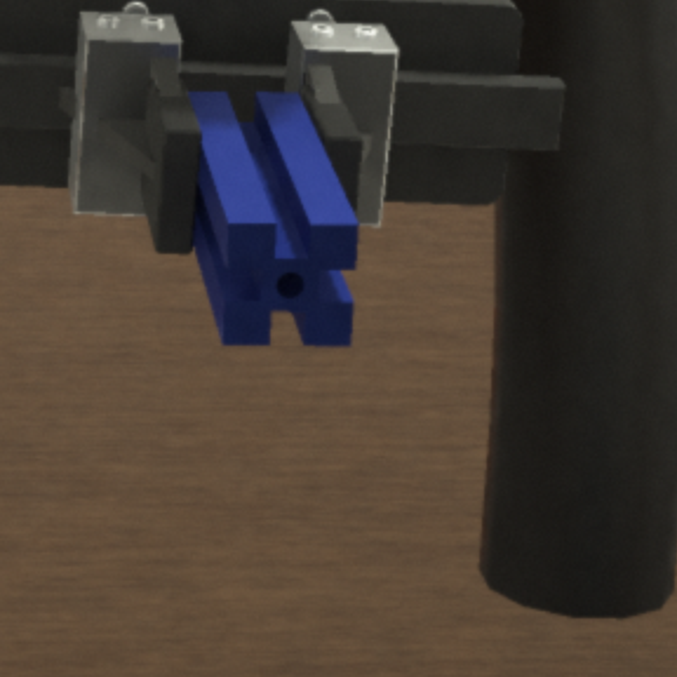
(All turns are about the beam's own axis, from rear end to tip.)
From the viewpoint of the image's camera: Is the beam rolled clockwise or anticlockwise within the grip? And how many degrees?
Anticlockwise, 2°
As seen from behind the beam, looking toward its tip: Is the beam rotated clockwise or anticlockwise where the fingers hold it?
Clockwise
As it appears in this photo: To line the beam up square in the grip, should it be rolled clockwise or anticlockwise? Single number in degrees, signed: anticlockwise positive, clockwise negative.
-2
